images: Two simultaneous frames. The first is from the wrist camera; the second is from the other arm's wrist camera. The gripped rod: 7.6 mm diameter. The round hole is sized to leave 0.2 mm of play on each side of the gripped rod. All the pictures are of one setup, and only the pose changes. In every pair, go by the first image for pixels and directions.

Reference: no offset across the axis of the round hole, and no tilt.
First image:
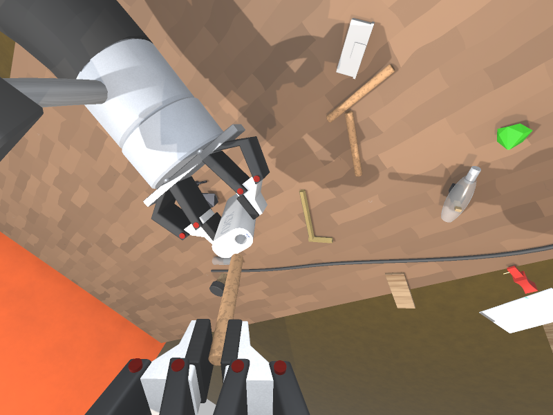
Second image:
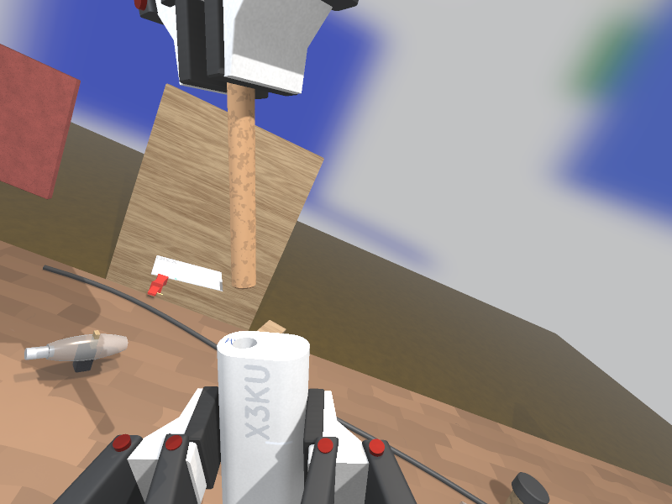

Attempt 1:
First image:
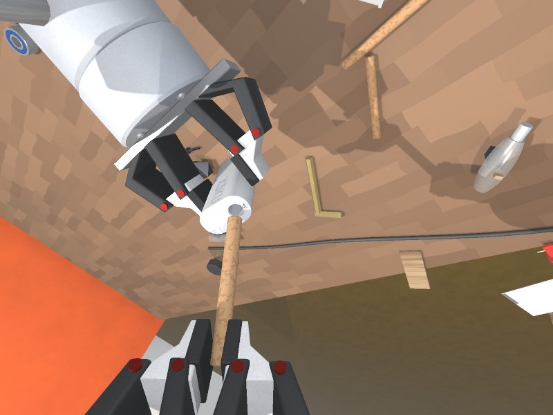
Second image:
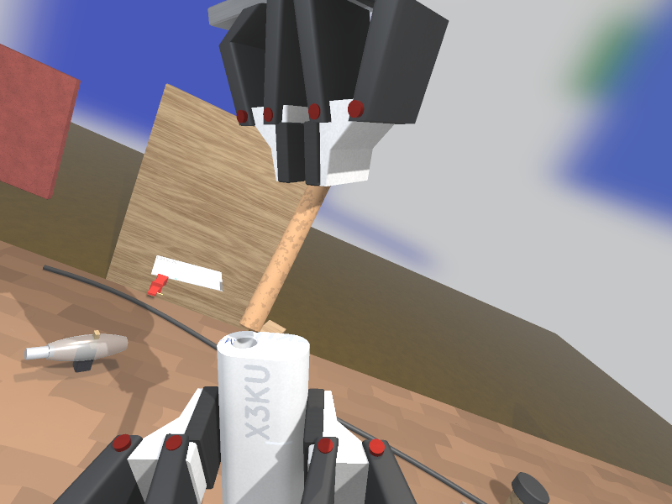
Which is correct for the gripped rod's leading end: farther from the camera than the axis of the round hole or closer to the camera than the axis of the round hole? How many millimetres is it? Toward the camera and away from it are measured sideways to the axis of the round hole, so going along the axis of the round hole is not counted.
2 mm farther
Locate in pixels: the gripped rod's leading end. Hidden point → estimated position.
(235, 218)
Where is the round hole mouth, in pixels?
(236, 210)

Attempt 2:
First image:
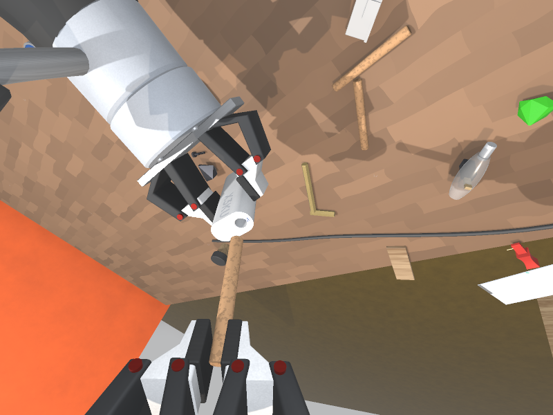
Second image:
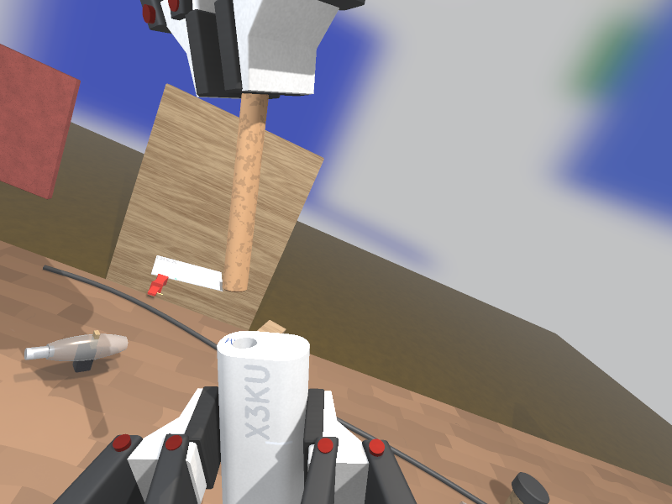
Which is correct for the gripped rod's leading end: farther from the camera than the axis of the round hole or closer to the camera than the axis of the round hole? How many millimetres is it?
3 mm closer
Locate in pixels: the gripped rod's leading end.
(237, 239)
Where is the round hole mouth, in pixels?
(240, 223)

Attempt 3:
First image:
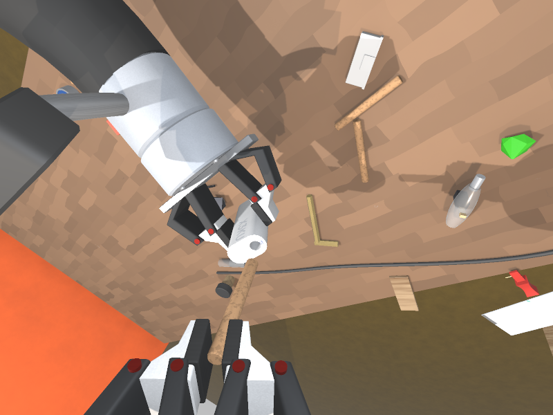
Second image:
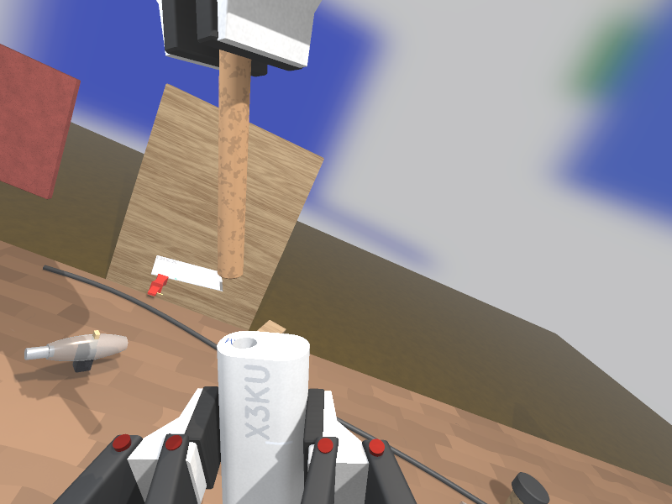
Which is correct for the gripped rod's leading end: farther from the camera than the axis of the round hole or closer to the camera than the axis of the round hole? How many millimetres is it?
5 mm closer
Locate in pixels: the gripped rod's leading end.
(252, 262)
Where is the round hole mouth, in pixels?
(255, 246)

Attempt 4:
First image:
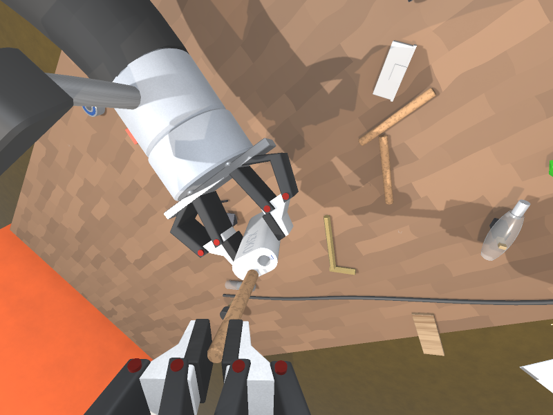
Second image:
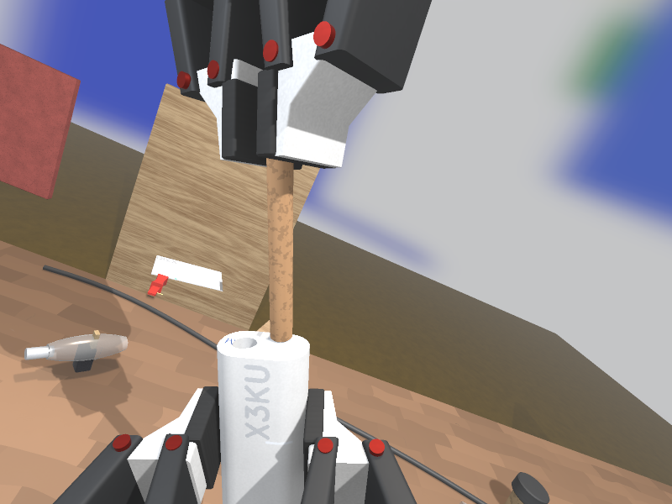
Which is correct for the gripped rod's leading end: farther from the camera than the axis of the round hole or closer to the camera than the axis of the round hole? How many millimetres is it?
11 mm farther
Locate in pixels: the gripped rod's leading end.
(252, 274)
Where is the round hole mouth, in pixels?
(264, 261)
